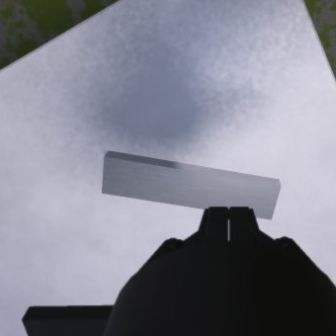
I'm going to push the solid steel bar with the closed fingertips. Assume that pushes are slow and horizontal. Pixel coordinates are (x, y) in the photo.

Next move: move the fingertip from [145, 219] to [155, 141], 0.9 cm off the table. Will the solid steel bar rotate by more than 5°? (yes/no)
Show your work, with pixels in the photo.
In the photo, it goes mostly up.
The center of mass is at [192, 186].
The push's line passes left of the center of mass.
Pushing up, left of the center of mass, turns it clockwise.
Answer: yes
